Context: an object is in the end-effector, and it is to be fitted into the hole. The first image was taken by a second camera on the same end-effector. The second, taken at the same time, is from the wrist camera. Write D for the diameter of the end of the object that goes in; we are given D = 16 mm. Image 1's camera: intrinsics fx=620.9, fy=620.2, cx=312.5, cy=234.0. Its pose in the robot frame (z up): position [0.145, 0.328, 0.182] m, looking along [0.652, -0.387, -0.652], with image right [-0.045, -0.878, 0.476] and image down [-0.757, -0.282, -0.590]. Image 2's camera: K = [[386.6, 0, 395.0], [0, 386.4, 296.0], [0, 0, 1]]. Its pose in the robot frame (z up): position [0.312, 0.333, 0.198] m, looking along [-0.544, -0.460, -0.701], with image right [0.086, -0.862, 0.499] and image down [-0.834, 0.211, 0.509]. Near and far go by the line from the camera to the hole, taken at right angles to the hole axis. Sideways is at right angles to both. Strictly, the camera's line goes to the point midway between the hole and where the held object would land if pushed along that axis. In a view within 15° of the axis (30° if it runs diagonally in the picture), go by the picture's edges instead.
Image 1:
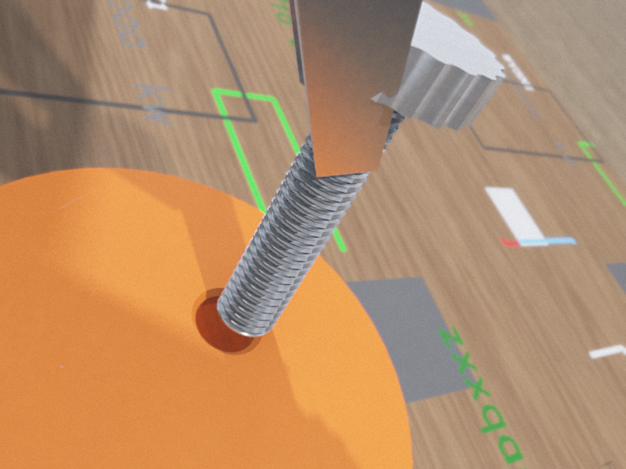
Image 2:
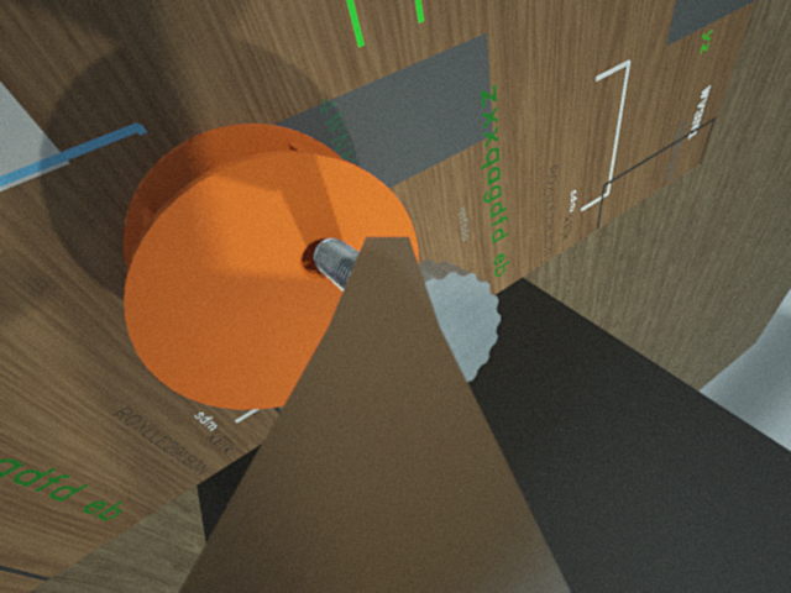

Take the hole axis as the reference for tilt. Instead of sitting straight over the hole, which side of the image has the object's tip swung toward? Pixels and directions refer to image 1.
Right
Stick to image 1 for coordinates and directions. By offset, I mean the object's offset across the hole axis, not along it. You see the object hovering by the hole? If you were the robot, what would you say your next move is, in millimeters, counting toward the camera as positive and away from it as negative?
+3.6 mm
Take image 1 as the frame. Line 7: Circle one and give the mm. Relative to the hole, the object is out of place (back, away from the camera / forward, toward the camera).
Back, away from the camera, 3.6 mm
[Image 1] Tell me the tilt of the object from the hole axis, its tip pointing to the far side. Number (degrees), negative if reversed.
-8
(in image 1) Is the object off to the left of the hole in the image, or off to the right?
It's off to the right.
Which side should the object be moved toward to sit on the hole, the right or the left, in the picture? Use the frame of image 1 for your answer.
left
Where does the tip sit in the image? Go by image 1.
(244, 314)
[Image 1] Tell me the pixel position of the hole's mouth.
(228, 320)
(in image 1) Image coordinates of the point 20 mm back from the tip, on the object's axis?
(276, 260)
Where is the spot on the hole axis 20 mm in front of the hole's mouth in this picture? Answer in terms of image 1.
(261, 277)
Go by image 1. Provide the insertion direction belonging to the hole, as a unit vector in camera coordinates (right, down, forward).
[-0.48, 0.59, 0.65]
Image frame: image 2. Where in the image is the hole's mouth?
(321, 259)
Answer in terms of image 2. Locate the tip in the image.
(330, 255)
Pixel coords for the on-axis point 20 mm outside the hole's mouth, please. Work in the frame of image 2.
(339, 281)
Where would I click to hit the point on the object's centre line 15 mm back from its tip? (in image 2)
(344, 265)
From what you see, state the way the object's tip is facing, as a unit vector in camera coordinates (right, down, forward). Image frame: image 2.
[-0.49, -0.36, 0.80]
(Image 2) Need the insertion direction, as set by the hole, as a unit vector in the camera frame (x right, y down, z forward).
[-0.50, -0.51, 0.70]
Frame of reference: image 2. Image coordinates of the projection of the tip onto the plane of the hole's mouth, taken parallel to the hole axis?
(329, 253)
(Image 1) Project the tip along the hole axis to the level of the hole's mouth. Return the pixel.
(242, 317)
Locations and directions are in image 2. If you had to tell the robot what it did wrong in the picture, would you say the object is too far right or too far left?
I'd say it's too far right.
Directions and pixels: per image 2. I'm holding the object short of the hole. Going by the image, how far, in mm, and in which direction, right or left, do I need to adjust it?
4.3 mm, left
